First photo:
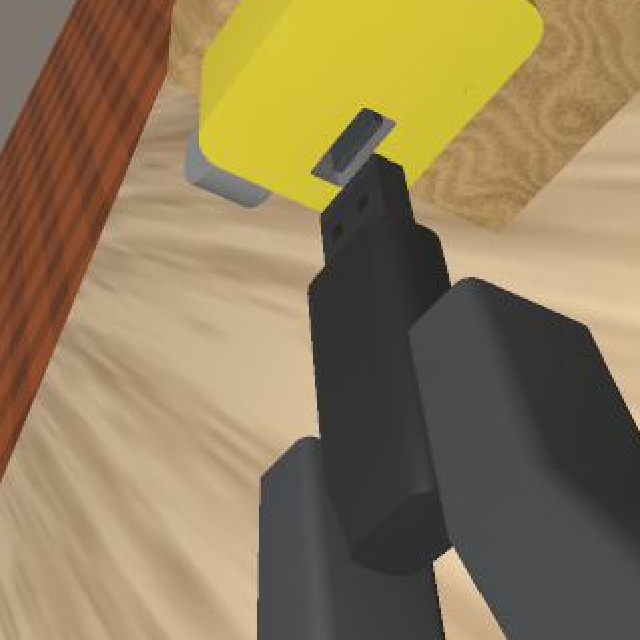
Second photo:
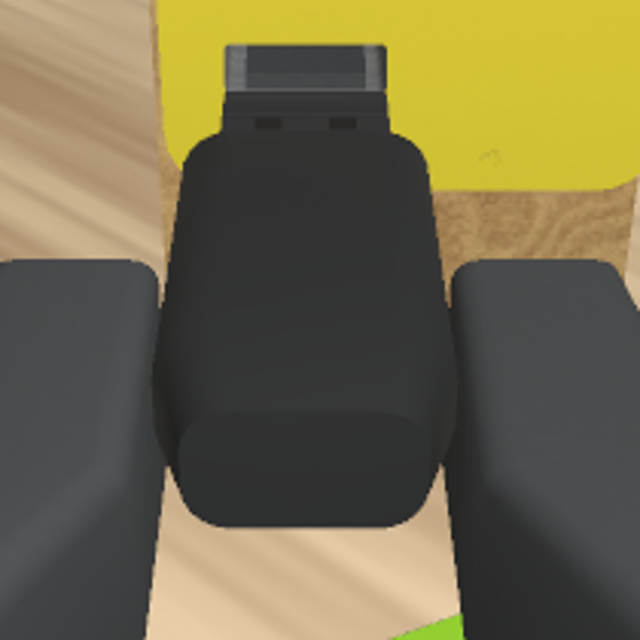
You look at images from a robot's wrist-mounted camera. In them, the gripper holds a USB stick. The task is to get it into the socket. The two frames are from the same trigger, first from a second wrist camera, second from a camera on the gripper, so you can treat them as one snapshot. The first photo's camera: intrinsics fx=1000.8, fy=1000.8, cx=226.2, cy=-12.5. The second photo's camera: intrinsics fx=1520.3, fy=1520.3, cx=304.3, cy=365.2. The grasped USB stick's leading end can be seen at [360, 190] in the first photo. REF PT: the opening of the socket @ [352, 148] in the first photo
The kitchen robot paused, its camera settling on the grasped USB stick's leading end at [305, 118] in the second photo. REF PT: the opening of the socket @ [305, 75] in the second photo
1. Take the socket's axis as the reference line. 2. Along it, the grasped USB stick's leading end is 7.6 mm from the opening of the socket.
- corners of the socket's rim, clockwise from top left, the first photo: [364, 106], [398, 123], [342, 188], [308, 173]
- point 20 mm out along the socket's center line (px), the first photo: [372, 267]
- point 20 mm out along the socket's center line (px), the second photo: [305, 194]
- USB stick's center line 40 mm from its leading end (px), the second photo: [304, 443]
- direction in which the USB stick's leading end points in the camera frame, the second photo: [0.00, -0.56, 0.83]
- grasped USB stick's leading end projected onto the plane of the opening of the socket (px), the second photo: [305, 76]
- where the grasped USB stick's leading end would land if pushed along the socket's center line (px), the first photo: [353, 149]

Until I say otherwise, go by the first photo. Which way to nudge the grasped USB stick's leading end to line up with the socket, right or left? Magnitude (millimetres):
0 mm
